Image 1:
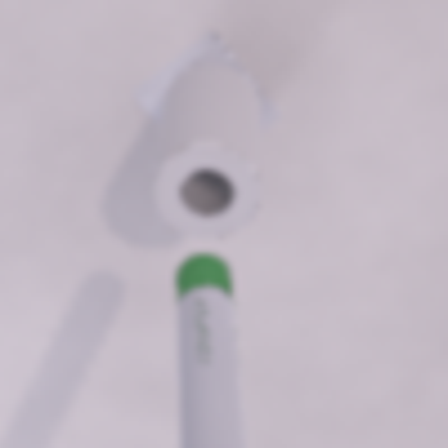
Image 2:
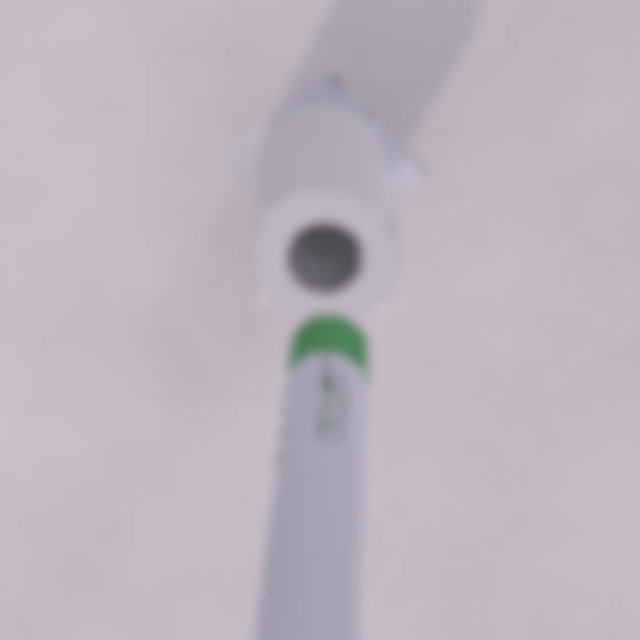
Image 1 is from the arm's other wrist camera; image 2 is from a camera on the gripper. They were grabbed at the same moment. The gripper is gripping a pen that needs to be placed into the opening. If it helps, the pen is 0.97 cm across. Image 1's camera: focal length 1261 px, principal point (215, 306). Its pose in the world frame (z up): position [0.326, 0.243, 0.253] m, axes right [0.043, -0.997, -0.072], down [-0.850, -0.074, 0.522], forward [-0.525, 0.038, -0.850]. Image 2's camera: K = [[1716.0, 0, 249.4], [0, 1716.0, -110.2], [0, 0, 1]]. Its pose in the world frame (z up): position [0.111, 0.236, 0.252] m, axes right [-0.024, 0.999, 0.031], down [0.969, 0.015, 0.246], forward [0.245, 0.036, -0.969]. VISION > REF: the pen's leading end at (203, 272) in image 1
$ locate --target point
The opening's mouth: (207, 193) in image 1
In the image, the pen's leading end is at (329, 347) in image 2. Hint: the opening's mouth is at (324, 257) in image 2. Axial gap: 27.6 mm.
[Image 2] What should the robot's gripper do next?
Tilt the pen's back end 3° to the right, pivoting on its leading end. Then slide it straight in.
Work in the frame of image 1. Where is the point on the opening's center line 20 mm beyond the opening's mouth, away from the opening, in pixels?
(204, 249)
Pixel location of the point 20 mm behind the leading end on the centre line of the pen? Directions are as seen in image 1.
(207, 341)
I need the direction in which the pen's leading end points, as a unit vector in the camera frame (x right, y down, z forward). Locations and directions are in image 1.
[-0.04, -0.58, 0.82]
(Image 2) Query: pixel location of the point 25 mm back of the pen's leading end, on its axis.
(321, 451)
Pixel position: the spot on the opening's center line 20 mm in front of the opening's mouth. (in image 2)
(328, 320)
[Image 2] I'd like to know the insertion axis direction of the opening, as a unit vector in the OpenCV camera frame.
[0.02, -0.18, 0.98]
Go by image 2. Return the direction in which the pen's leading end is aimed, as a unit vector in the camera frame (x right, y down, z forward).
[0.08, -0.18, 0.98]
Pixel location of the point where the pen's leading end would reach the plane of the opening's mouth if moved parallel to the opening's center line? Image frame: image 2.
(325, 257)
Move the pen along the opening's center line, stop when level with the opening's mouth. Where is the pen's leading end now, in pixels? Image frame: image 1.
(207, 193)
